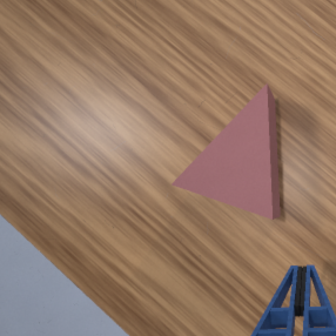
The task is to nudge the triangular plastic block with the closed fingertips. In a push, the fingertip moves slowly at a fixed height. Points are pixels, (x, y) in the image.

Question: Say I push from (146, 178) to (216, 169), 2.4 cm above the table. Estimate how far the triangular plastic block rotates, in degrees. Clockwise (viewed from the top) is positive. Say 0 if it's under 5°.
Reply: -12
